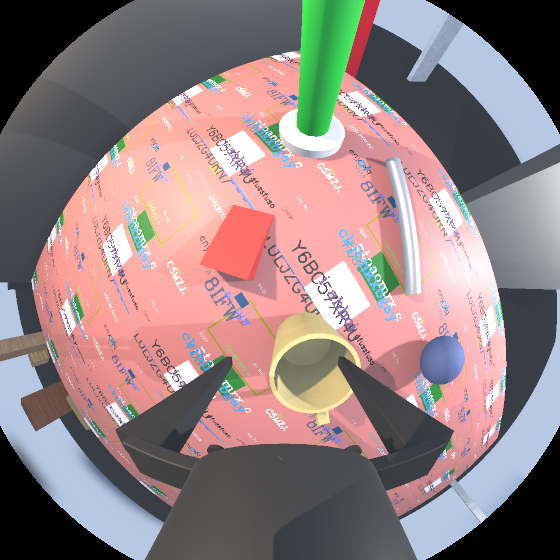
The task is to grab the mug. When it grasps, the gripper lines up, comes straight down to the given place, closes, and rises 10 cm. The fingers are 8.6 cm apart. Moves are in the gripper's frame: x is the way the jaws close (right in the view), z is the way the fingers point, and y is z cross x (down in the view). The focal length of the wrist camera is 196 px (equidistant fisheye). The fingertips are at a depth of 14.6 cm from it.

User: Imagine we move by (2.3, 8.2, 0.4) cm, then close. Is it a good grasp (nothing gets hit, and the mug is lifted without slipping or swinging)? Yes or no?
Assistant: No

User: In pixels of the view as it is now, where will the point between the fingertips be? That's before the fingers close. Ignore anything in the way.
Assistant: (308, 431)

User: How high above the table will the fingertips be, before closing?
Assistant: 7.2 cm
